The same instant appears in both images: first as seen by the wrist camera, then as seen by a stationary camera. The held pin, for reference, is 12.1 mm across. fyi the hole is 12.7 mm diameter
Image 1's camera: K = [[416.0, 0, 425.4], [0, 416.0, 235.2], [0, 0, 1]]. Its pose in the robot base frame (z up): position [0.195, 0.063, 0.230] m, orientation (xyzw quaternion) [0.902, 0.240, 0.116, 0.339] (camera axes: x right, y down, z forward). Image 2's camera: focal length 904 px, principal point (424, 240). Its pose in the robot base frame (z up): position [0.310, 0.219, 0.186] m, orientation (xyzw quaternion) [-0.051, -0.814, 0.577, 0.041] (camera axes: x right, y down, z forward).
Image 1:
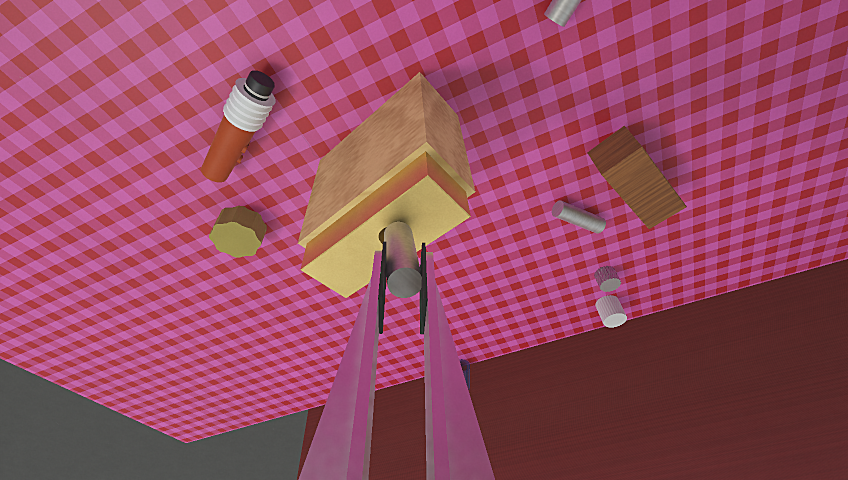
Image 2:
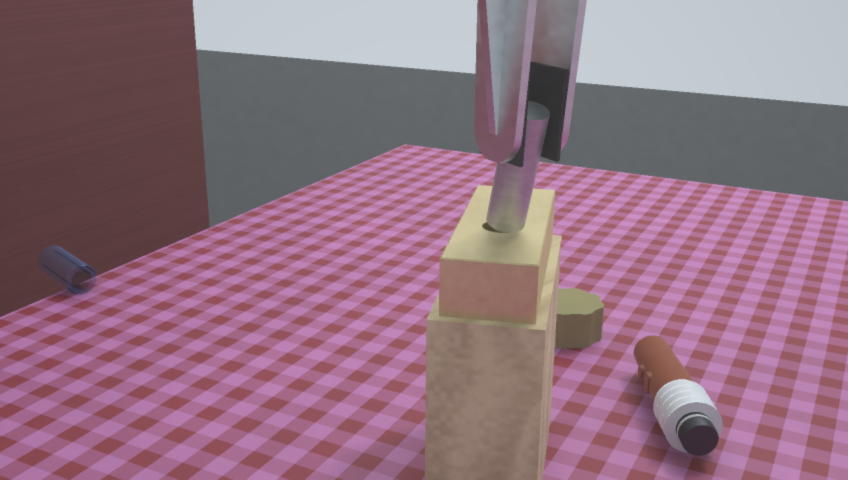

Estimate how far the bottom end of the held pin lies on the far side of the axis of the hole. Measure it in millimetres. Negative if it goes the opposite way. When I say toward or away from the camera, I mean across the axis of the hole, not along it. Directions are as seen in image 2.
-5
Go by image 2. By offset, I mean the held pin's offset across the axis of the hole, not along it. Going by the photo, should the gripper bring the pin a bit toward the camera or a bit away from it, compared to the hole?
A bit away from the camera, 5 mm.
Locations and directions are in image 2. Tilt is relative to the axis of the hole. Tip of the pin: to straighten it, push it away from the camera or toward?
Toward
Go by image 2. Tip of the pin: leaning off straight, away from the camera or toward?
Away
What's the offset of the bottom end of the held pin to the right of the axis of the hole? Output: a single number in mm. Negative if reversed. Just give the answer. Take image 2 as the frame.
1
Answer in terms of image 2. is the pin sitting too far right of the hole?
yes
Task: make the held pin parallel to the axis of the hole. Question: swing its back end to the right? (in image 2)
No
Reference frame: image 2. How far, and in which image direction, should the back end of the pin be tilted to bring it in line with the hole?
8° to the left
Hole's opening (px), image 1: (393, 236)
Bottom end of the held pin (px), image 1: (398, 234)
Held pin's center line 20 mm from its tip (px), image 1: (401, 257)
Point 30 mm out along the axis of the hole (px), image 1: (392, 289)
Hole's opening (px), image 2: (502, 226)
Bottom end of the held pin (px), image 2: (505, 221)
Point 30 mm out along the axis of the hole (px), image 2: (505, 132)
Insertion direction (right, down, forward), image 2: [-0.01, 0.94, 0.33]
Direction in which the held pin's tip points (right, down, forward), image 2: [-0.12, 0.81, 0.57]
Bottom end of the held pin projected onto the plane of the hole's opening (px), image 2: (505, 231)
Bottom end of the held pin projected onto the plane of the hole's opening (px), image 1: (398, 229)
